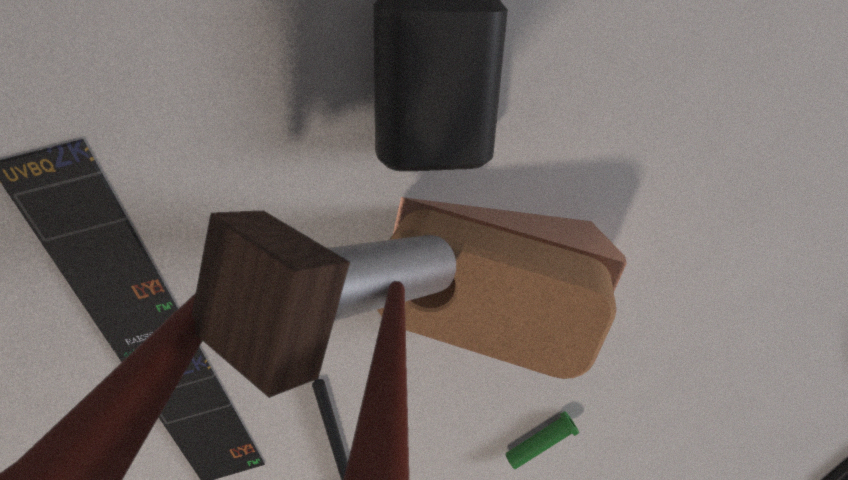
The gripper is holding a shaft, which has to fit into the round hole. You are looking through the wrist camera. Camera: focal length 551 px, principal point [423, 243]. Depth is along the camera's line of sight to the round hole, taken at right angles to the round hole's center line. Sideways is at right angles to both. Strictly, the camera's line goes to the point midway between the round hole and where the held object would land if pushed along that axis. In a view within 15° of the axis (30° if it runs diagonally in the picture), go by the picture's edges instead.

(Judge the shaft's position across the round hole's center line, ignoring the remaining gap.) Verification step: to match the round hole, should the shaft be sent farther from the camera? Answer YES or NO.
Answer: YES
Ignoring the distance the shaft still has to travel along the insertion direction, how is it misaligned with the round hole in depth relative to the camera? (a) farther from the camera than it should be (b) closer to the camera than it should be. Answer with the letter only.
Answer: b
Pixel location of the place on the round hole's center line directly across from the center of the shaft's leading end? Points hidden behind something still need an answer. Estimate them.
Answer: [423, 291]
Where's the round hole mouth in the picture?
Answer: [426, 285]
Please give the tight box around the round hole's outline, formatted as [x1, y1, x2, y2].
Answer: [399, 259, 454, 309]
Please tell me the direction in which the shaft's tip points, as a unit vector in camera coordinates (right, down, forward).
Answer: [0.57, -0.08, 0.82]
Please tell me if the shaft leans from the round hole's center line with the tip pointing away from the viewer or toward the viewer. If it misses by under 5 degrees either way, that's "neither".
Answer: Away
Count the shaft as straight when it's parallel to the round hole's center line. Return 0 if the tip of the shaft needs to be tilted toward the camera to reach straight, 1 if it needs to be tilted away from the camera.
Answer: 0
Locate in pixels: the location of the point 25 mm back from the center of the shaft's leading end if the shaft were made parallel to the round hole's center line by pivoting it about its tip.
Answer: [408, 315]
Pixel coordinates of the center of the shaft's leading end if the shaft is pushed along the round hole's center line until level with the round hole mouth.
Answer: [434, 257]
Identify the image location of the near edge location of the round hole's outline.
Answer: [436, 262]
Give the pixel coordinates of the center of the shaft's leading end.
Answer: [431, 263]
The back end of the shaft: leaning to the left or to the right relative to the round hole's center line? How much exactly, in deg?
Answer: 28 degrees left
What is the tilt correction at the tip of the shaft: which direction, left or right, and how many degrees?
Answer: Left, 28°
